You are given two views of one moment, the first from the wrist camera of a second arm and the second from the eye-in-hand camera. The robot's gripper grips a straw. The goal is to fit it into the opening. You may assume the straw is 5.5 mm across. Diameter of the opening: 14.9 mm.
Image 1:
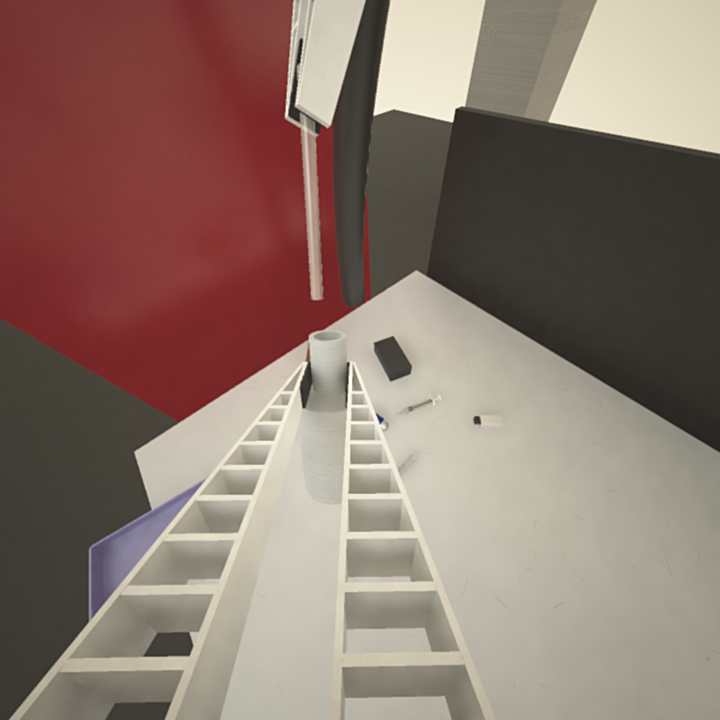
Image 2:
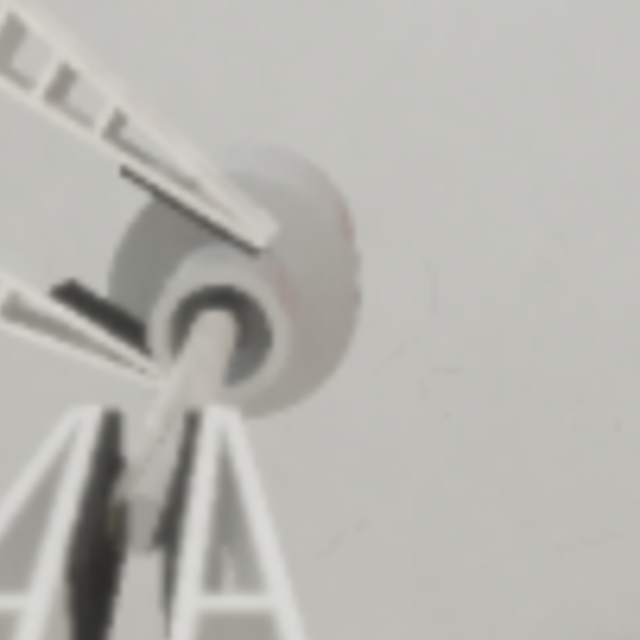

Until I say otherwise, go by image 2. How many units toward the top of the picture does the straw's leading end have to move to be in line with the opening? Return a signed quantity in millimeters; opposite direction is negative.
-4.3

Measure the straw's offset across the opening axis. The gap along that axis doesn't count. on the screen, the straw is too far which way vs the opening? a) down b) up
b

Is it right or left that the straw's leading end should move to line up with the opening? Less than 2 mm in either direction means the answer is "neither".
neither

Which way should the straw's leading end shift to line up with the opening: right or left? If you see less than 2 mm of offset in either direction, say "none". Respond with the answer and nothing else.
none
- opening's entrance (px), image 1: [327, 335]
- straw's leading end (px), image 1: [317, 298]
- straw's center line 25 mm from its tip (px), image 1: [314, 243]
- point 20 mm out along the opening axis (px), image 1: [325, 297]
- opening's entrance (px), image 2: [219, 336]
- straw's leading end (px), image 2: [215, 330]
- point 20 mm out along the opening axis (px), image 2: [208, 363]
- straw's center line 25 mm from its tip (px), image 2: [199, 370]
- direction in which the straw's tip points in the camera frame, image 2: [-0.01, -0.22, 0.97]
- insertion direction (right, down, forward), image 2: [-0.02, -0.22, 0.98]
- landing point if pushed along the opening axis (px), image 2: [225, 306]
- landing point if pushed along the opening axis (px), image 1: [319, 336]
